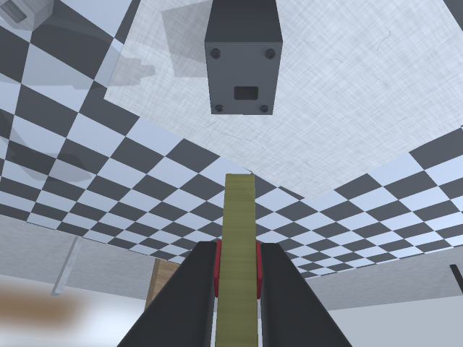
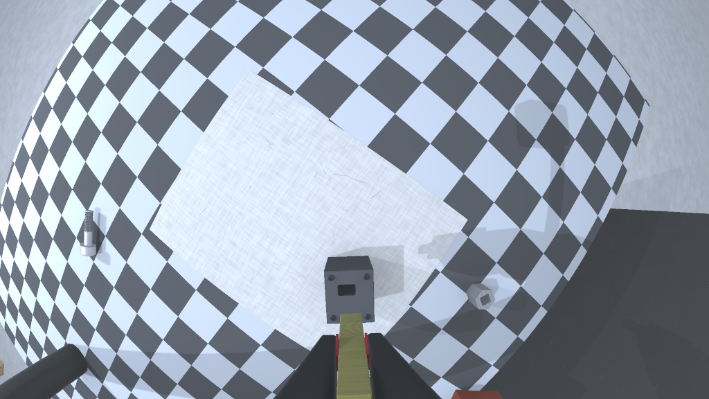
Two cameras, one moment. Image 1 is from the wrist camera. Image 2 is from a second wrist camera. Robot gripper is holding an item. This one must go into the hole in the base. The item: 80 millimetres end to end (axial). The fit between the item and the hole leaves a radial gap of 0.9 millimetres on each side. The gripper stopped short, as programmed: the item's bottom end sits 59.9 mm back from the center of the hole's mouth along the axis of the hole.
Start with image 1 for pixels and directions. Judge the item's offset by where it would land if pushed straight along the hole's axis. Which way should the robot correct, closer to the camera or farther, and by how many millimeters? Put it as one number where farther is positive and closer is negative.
-1.0 mm

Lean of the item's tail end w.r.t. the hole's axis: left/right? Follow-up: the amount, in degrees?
0°

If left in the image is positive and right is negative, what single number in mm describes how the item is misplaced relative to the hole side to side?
+2.4 mm

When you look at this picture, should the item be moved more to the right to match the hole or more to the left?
right
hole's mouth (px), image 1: (245, 93)
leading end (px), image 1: (239, 178)
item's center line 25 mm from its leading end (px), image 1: (238, 231)
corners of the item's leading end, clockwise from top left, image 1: (226, 173), (253, 174), (252, 182), (227, 182)
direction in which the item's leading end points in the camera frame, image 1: [0.04, -0.80, 0.60]
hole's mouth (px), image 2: (346, 290)
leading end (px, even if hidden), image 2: (350, 318)
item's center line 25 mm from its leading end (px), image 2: (351, 337)
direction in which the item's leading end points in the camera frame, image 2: [-0.03, -0.01, 1.00]
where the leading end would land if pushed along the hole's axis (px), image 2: (349, 288)
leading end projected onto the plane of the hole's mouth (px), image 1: (241, 95)
